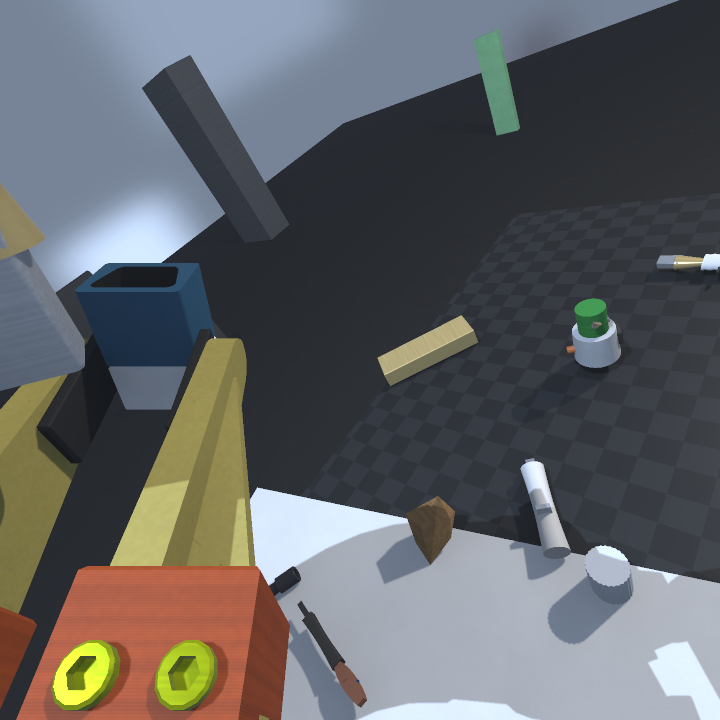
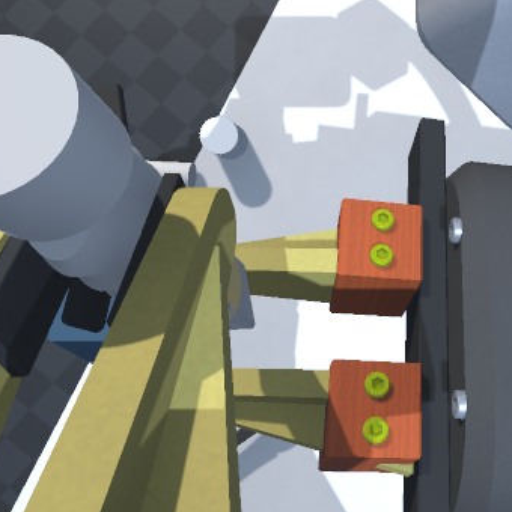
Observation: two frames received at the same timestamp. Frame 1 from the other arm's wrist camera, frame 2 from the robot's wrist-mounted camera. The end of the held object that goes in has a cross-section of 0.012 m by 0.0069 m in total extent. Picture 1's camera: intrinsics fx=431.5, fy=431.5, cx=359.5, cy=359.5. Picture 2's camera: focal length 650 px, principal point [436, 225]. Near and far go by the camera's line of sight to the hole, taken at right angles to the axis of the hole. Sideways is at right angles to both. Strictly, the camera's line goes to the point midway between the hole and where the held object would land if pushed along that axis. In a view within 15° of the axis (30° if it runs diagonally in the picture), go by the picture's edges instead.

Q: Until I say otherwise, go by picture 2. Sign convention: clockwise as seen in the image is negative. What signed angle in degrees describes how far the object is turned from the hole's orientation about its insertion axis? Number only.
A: 15

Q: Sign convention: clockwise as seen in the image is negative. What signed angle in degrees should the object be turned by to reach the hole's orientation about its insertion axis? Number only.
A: -15

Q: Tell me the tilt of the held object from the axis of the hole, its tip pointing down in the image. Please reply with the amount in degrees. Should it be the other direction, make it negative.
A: -8

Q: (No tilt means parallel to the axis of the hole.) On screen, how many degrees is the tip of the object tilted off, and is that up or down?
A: 8°, up

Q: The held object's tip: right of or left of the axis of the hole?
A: right

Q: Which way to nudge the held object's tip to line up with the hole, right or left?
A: left

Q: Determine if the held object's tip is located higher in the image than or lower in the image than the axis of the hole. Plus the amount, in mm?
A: 0.7 mm lower
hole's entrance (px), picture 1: [140, 276]
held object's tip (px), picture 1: [36, 367]
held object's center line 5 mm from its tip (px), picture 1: [8, 328]
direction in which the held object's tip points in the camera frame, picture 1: [0.14, 0.80, 0.58]
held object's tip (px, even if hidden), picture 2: [230, 300]
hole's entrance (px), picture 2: [89, 297]
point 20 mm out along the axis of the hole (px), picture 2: [25, 249]
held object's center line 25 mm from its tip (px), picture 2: [178, 260]
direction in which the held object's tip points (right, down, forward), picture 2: [-0.02, 0.32, 0.95]
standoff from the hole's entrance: 0.8 mm
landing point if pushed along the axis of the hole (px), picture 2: [232, 301]
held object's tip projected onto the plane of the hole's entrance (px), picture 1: [39, 372]

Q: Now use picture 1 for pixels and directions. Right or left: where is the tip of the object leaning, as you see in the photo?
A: right

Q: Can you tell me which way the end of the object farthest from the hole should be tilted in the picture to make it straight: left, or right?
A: Right
